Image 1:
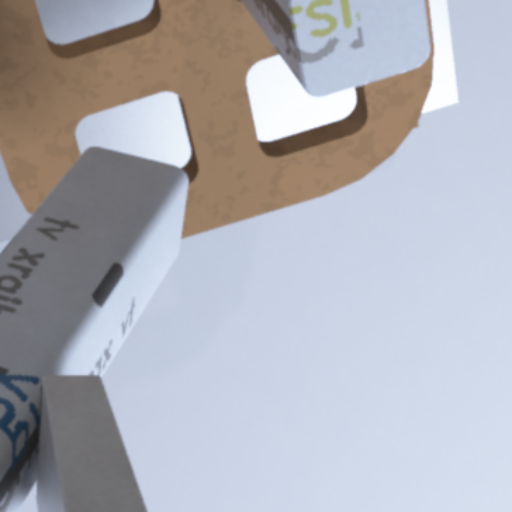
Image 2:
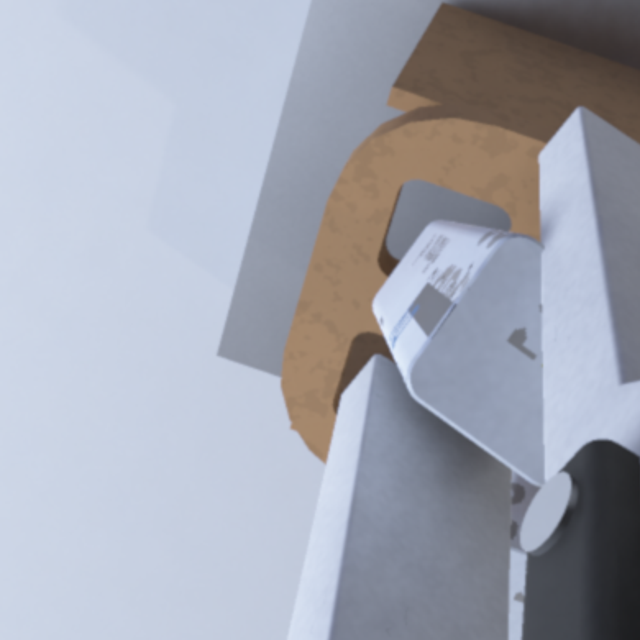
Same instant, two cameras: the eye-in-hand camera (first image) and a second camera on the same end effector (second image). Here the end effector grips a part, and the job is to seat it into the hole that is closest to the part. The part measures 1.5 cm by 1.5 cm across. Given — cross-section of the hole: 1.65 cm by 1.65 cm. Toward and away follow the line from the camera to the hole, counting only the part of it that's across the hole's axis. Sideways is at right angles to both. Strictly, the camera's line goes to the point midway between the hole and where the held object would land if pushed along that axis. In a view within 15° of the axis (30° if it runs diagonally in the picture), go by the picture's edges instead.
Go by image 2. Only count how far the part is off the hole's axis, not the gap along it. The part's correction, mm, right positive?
-3.2 mm
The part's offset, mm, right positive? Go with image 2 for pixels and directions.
3.2 mm
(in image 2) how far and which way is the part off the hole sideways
3.2 mm right
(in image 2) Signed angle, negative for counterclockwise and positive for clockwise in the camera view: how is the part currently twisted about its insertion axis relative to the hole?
19°
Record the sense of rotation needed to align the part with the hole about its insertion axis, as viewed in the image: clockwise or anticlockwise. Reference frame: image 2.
anticlockwise
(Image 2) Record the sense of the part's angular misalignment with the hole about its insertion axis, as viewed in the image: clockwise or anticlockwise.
clockwise
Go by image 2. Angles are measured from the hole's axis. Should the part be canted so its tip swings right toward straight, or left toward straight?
Right
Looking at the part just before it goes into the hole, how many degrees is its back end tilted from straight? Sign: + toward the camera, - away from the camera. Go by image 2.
+30°
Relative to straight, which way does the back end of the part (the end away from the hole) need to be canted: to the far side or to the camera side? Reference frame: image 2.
Far side
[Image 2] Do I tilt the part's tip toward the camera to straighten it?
Yes.
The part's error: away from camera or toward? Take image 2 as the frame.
Toward the camera.
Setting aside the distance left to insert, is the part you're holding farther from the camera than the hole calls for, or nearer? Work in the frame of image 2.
Nearer
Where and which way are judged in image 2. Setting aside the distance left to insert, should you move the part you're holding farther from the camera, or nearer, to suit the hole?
Farther
